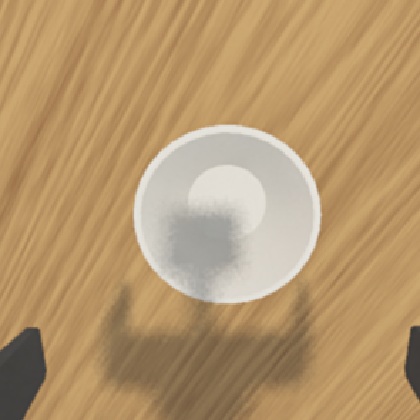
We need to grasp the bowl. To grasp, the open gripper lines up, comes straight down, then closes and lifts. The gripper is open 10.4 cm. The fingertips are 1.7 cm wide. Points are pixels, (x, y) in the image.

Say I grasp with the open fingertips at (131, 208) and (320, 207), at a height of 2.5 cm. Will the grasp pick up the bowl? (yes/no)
yes
